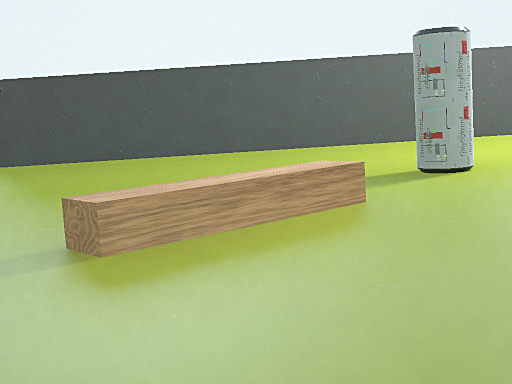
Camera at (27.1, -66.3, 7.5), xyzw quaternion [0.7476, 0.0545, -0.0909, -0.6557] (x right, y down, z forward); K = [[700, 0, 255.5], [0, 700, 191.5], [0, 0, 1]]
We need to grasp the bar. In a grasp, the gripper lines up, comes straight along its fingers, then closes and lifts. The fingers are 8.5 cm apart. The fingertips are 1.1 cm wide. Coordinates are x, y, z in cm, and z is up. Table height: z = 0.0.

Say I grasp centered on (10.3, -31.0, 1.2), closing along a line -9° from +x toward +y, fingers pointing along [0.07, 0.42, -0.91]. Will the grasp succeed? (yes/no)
no
